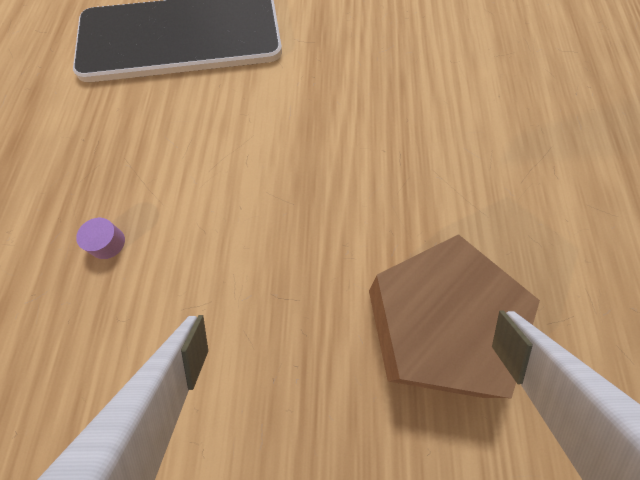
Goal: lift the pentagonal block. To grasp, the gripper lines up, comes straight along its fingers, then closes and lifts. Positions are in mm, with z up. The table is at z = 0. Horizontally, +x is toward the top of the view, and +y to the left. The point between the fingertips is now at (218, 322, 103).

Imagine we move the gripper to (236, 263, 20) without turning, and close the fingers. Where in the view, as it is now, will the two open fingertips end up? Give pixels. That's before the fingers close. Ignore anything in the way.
(373, 322) and (532, 320)

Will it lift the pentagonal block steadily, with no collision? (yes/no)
yes

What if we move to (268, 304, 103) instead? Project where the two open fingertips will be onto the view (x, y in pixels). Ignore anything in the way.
(277, 177) and (519, 175)
